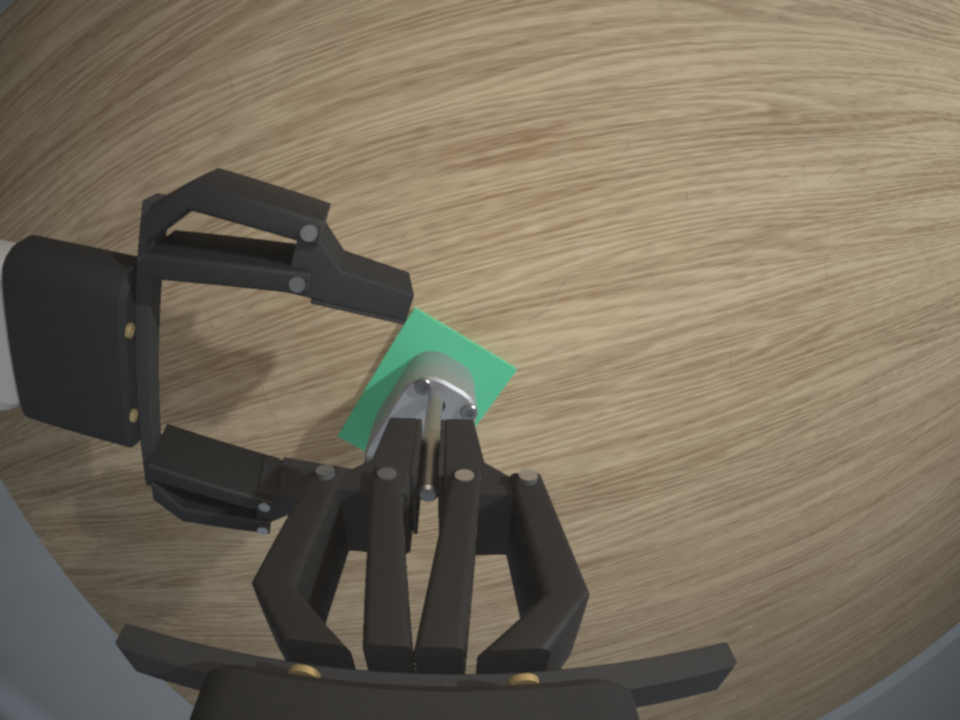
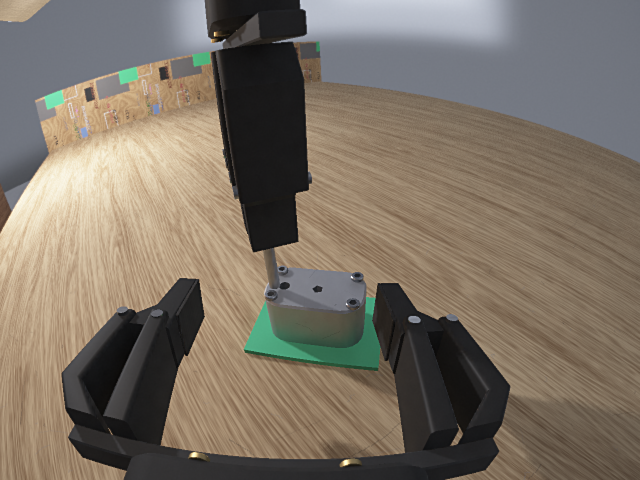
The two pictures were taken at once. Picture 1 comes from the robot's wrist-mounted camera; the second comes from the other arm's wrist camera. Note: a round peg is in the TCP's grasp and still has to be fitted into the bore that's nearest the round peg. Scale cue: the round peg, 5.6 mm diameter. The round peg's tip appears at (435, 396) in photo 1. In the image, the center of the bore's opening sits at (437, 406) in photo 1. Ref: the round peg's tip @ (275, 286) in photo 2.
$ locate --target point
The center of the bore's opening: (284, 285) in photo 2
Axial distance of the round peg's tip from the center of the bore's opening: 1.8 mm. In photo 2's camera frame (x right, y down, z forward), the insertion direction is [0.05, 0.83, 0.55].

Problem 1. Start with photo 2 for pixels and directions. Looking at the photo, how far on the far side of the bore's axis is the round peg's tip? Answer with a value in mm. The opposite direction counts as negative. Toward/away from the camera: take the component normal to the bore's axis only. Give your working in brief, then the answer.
Photo 2: tip at (275, 286), bore at (284, 285)
Photo 1: tip at (435, 396), bore at (437, 406)
Let g be the gap along the axis, d the offset away from photo 2's camera, and s the offset to the right in photo 2
s ≈ -4.9 mm
In photo 2 it looks 0.3 mm out along the axis: 0.75 g + 0.66 d + 0.01 s = 0.3
In photo 1 it looks -1.1 mm across the axis (right is positive): 1.0 d - 0.08 s = -1.1
Solving: g = 1.8 mm, d = -1.5 mm
So: -1.5

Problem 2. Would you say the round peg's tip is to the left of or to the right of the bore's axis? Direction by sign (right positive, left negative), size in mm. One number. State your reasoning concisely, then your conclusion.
Tip at (275, 286), bore at (284, 285)
Gap along the axis ≈ 1.8 mm
Pushed straight in, it lands at (275, 289)
Its miss has a component of 9.4 px left
Scale that way ≈ 1.93 px/mm
Offset = 9.4 / 1.93 = 4.9 mm
So: -4.9
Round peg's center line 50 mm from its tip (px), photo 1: (429, 475)
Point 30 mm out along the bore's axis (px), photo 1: (434, 448)
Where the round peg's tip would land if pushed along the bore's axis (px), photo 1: (435, 393)

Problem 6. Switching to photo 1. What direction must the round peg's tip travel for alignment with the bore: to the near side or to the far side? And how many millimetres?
Far side, 5.0 mm

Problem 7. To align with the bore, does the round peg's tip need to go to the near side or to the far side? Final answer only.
Far side
